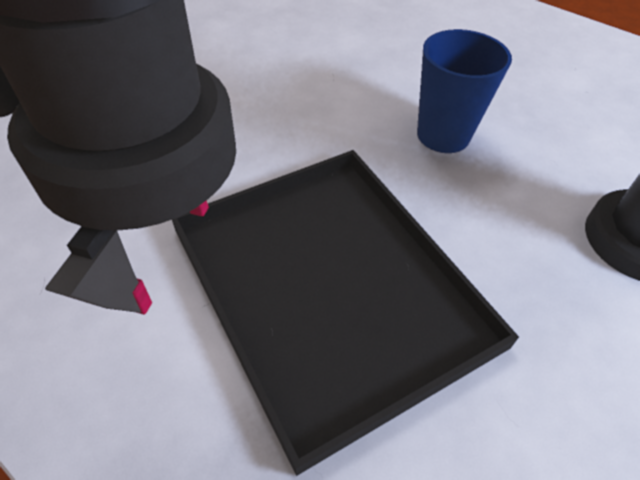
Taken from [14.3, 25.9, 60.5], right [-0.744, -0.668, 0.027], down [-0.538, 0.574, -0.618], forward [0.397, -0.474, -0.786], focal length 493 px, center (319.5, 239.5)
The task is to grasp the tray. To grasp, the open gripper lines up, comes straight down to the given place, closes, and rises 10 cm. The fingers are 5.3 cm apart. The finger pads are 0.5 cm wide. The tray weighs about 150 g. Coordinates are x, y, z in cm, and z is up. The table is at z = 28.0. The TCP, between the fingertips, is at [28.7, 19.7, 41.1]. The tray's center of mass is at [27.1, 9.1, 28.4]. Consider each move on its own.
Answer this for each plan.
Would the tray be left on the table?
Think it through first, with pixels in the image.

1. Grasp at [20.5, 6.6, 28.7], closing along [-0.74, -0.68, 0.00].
Open fingertips: [383, 310] and [454, 310]
Their height above the table: 0.7 cm
Way in: clear.
Between the pads: nothing. They close 0.4 cm short of it.
Answer: Yes

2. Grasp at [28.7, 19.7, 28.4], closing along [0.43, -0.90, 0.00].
Open fingertips: [194, 401] and [226, 331]
Their height above the table: 0.4 cm
Way in: a finger hits the tray at [224, 312].
Answer: Yes
